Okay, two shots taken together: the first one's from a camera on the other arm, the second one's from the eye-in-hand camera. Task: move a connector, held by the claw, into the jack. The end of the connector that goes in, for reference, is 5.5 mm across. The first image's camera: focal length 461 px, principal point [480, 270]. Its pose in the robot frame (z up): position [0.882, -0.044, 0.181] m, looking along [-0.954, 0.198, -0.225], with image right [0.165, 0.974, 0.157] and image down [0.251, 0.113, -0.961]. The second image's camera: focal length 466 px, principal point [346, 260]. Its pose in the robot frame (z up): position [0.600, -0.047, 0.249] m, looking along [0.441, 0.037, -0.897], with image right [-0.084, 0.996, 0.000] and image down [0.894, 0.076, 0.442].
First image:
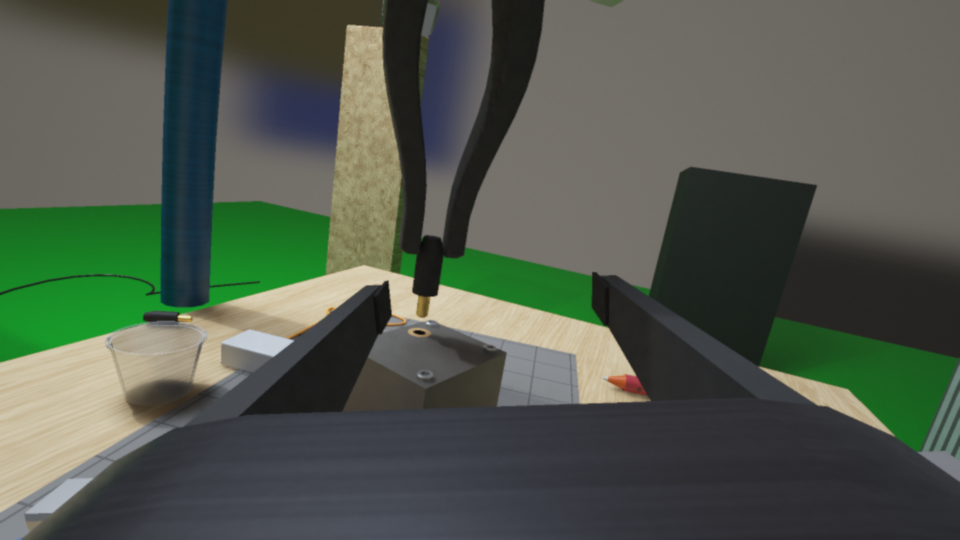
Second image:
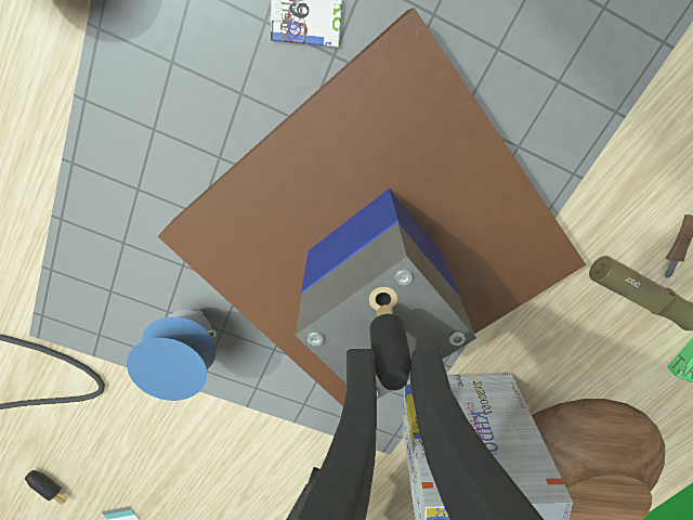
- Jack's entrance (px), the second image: [383, 299]
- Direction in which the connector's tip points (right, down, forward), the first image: [-0.16, 0.96, 0.23]
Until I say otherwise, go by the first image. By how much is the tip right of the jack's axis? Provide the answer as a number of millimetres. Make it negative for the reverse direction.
0.0
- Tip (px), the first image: [421, 316]
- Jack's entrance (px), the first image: [419, 332]
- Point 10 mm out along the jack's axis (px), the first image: [422, 311]
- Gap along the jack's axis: 7.7 mm
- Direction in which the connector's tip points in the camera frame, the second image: [0.00, -0.44, 0.90]
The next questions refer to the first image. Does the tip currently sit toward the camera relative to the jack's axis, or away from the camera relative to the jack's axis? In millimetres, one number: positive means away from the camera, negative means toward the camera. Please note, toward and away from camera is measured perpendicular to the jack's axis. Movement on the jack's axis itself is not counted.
0.0
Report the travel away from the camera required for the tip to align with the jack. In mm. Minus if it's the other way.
0.0
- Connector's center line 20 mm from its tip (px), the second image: [389, 345]
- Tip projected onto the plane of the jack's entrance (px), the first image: [419, 332]
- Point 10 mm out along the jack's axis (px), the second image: [385, 314]
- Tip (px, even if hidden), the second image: [384, 310]
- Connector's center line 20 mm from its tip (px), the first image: [427, 273]
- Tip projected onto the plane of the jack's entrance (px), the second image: [383, 299]
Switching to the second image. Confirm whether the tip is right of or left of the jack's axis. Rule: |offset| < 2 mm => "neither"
neither
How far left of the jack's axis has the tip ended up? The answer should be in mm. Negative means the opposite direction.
0.0
